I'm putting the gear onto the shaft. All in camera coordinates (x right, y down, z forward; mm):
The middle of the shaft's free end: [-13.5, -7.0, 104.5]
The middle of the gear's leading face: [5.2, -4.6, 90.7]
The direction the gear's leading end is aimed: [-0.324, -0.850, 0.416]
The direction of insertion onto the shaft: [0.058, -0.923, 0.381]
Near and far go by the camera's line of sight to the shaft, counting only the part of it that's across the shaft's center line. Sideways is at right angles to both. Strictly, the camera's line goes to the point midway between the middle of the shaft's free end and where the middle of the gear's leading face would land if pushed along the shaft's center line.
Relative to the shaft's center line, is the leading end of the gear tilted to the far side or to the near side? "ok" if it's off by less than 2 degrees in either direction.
far side
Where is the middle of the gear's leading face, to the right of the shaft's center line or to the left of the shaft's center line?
right
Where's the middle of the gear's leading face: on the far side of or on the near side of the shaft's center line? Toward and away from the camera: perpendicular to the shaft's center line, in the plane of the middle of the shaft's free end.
near side
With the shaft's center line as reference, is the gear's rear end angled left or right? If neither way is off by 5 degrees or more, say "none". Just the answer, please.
right
